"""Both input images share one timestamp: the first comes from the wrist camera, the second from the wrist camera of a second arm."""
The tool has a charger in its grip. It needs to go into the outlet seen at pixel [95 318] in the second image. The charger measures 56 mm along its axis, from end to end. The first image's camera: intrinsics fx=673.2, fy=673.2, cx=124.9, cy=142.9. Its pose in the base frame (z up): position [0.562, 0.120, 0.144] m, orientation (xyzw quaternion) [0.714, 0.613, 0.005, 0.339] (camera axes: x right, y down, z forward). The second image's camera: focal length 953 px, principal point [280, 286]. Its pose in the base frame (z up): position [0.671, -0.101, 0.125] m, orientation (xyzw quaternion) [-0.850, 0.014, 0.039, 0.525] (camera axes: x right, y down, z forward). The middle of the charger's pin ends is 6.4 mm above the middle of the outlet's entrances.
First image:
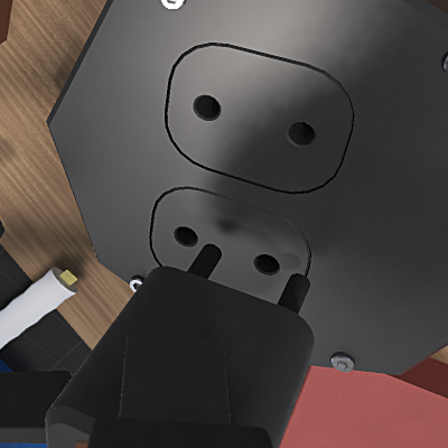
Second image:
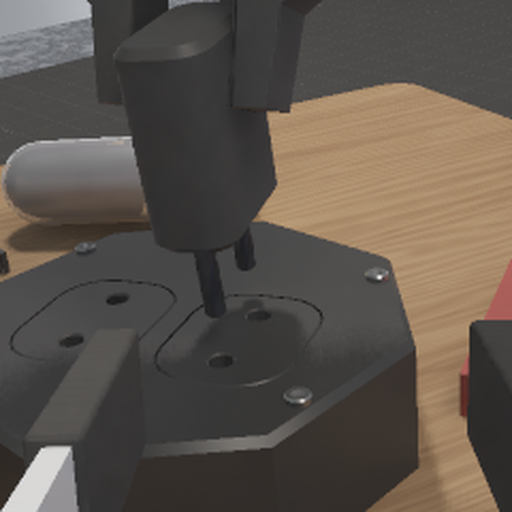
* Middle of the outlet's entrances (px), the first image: [253, 121]
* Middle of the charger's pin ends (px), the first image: [255, 265]
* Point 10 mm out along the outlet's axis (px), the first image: [238, 146]
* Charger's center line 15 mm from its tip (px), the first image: [230, 311]
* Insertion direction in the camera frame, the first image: [0.41, -0.49, 0.77]
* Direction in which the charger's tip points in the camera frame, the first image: [0.47, -0.45, 0.76]
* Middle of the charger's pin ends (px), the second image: [232, 289]
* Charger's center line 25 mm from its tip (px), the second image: [212, 179]
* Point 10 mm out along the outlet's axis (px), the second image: [87, 277]
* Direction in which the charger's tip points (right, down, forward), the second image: [0.13, 0.86, 0.49]
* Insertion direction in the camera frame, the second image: [0.08, 0.89, 0.45]
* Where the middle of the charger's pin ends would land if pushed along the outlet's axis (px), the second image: [235, 316]
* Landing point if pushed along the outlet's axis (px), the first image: [263, 246]
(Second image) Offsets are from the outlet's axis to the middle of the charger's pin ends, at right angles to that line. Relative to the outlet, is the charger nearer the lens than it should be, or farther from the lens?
Nearer
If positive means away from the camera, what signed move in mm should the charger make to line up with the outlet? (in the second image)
+9.0 mm
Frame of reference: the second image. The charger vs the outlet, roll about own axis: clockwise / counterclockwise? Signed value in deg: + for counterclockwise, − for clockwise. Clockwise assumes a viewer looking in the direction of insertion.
+4
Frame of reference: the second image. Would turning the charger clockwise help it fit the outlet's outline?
Yes.
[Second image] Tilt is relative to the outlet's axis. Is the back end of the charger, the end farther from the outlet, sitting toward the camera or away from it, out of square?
Toward the camera
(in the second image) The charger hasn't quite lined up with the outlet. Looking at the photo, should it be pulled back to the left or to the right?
It should be pulled back to the left.
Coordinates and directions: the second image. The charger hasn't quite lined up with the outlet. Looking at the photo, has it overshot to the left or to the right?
It has overshot to the right.
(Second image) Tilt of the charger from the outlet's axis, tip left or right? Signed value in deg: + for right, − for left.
+3
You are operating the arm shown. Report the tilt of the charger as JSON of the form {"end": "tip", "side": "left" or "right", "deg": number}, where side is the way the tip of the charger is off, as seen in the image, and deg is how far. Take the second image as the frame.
{"end": "tip", "side": "right", "deg": 3}
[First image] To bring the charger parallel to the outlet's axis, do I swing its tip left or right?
Left
